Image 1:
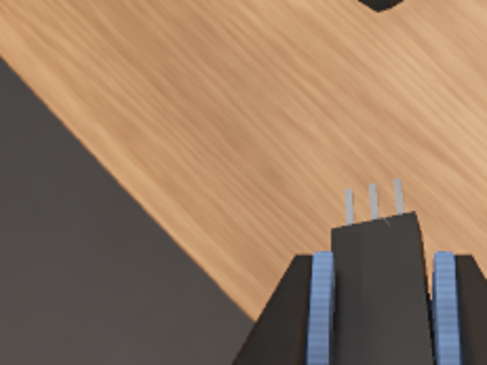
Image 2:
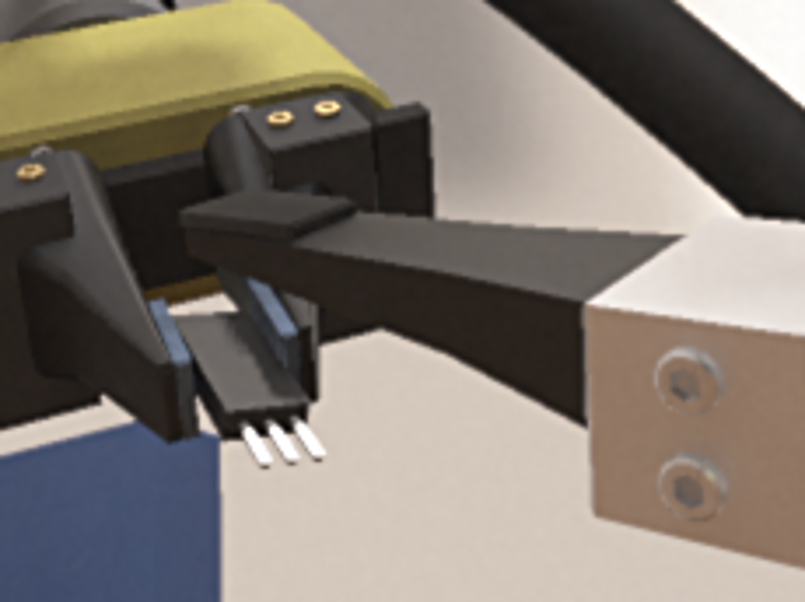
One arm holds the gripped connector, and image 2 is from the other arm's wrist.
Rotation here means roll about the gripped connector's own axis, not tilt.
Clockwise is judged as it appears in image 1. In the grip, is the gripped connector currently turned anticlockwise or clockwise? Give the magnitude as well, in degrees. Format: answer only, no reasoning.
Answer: Anticlockwise, 13 degrees
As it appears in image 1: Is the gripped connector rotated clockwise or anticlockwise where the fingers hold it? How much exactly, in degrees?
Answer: Anticlockwise, 13 degrees
